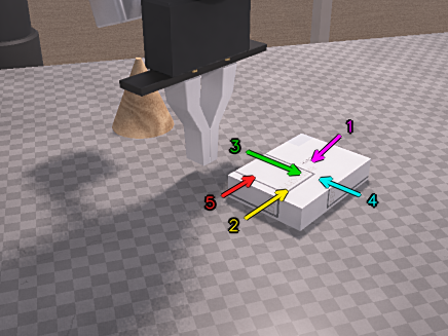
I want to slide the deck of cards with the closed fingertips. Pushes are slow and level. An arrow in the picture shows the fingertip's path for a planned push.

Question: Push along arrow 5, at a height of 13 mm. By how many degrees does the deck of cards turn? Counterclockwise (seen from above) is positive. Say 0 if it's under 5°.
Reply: -8
